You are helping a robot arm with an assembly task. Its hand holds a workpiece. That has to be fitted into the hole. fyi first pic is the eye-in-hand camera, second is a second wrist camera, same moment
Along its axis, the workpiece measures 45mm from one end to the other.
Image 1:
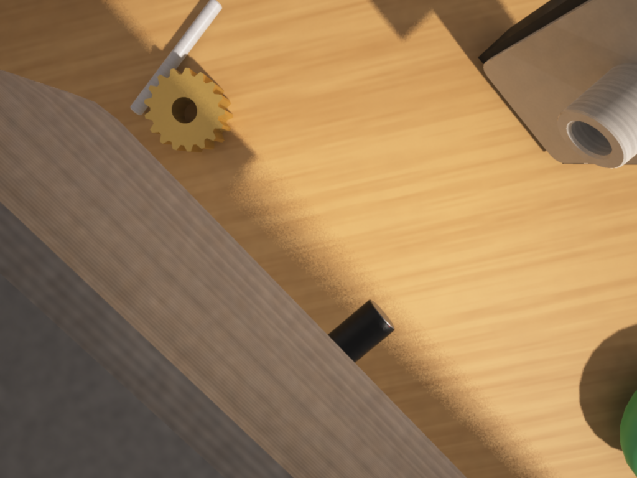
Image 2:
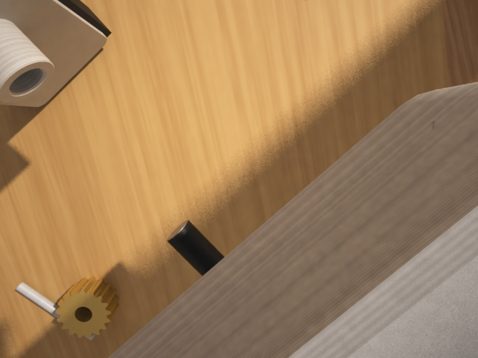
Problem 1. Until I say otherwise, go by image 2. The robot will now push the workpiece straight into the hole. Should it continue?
Yes. It's lined up and straight, so guide it straight in.
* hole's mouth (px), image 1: (588, 140)
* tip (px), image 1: (382, 313)
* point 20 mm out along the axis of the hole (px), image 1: (524, 194)
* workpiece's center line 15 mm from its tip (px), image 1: (341, 348)
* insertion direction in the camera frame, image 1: [0.74, -0.67, -0.12]
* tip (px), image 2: (177, 230)
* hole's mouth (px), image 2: (28, 82)
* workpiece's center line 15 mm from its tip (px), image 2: (205, 258)
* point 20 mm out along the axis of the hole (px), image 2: (76, 129)
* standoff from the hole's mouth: 68 mm
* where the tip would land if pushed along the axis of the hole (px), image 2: (29, 82)
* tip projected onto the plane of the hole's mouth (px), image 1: (587, 140)
